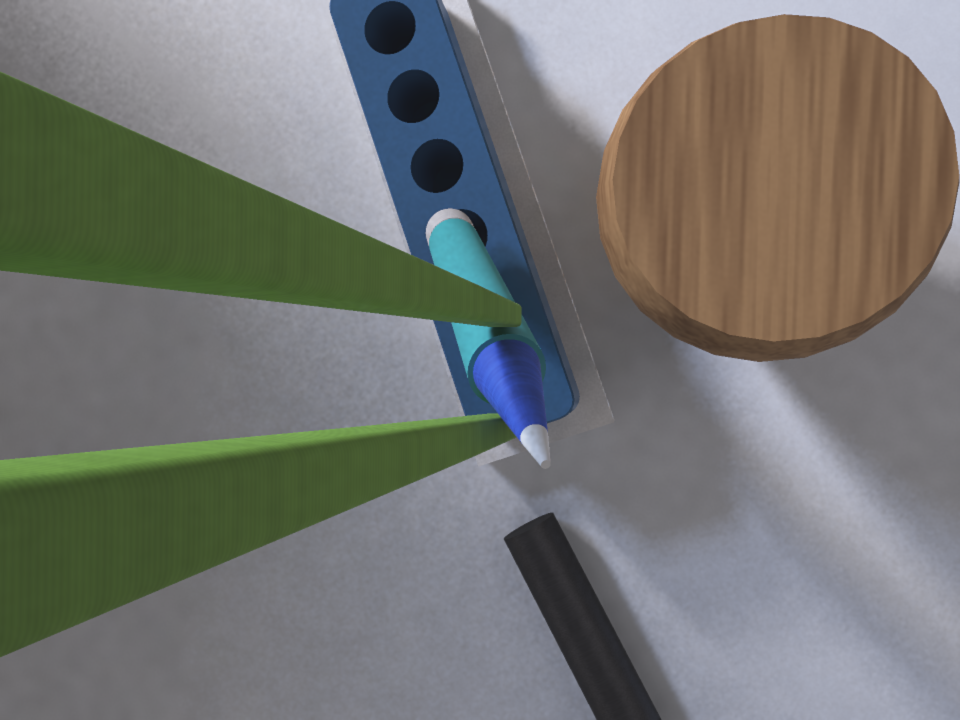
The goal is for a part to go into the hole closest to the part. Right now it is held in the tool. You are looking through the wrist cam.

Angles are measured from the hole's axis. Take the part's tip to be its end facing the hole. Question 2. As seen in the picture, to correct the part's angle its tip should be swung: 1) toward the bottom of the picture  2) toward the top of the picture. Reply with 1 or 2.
1
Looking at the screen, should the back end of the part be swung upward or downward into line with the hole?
upward
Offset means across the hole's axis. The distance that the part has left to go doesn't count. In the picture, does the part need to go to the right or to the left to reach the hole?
It needs to go to the right.
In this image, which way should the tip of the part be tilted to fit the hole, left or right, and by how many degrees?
Right, 18 degrees
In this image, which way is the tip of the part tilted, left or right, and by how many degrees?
Left, 18 degrees
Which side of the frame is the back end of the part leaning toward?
Right
